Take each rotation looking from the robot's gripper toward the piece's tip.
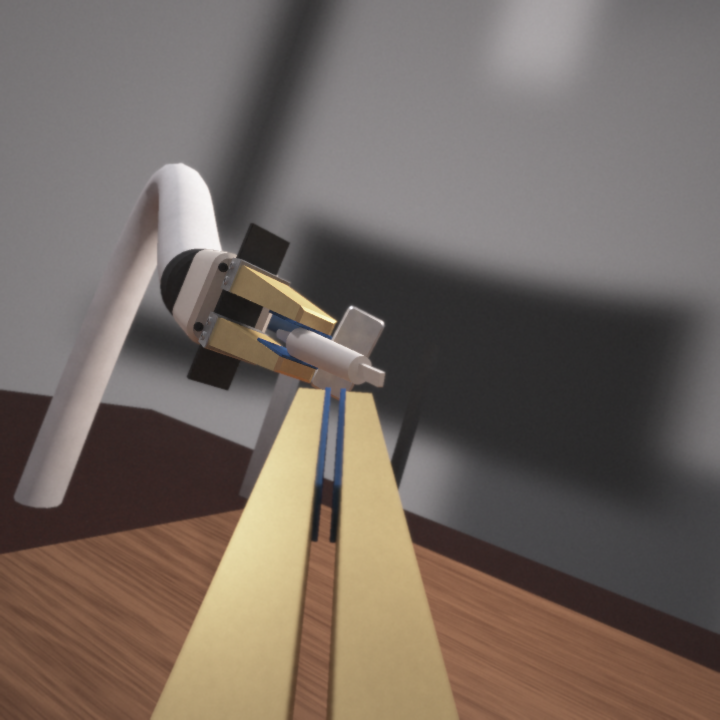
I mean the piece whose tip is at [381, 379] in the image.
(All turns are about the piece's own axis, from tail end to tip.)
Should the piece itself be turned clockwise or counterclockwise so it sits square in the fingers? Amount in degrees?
Counterclockwise, 16°
